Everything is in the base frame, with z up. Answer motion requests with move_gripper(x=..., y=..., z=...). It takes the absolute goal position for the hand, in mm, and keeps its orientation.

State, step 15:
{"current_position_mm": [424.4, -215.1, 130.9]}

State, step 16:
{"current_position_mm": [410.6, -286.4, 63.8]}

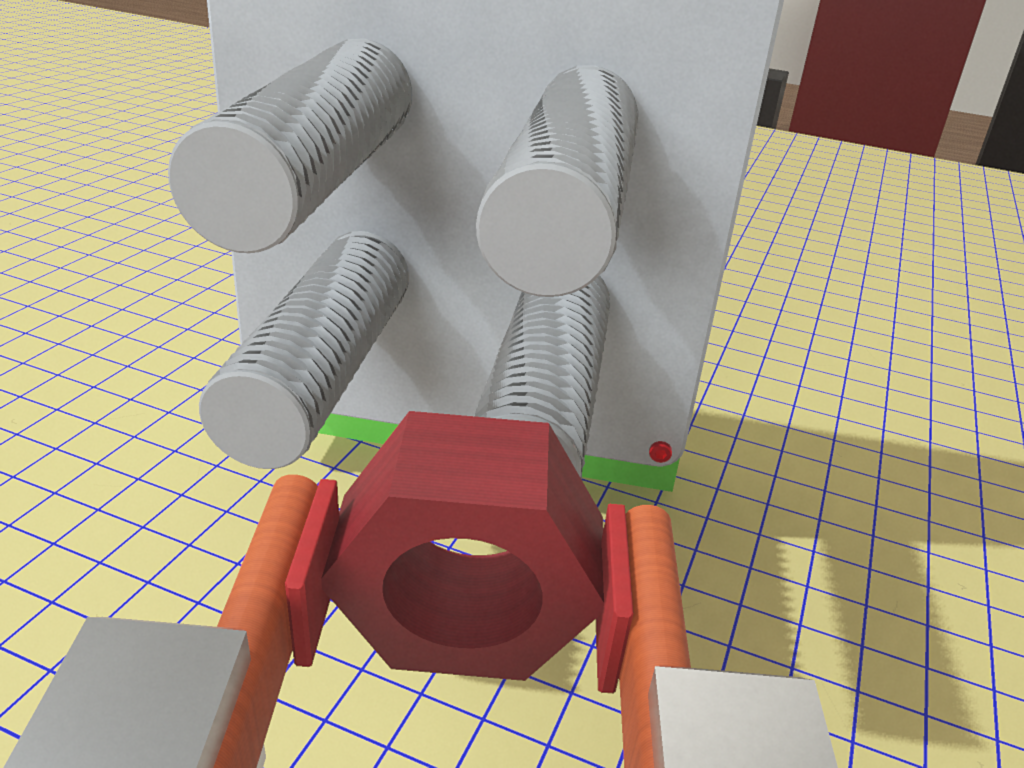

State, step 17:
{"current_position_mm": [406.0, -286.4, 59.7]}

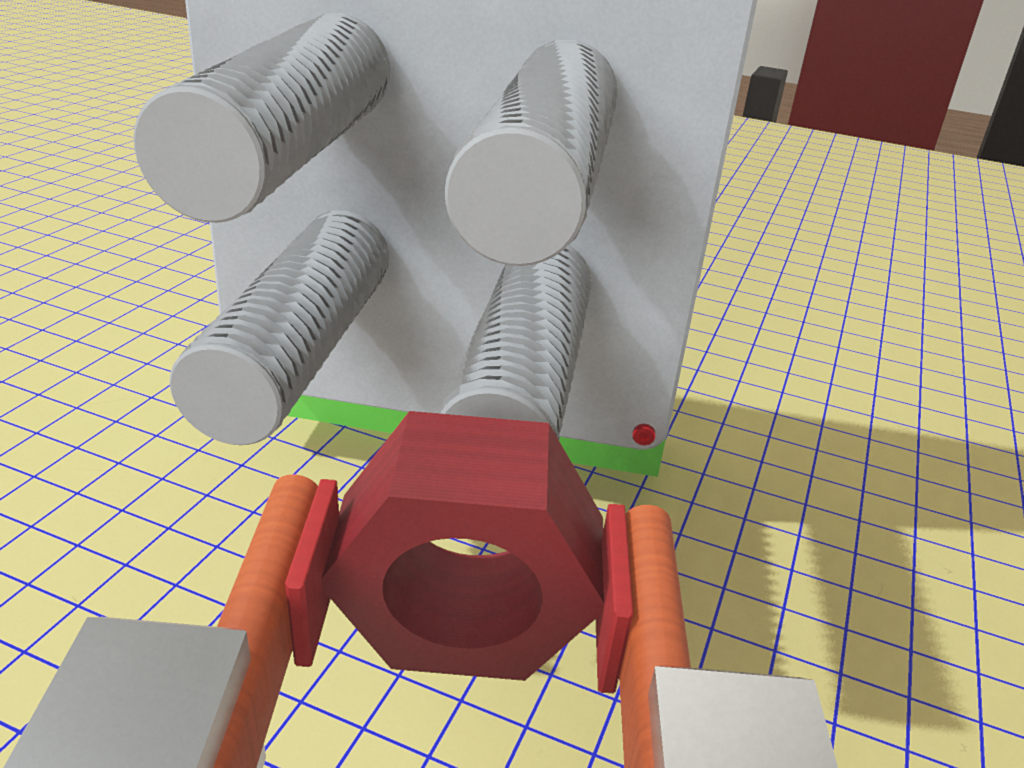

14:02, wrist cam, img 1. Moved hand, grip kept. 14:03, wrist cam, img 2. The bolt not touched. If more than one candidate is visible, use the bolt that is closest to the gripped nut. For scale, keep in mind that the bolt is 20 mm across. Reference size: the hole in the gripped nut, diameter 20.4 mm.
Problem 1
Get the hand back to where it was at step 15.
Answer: move_gripper(x=424.4, y=-215.1, z=130.9)
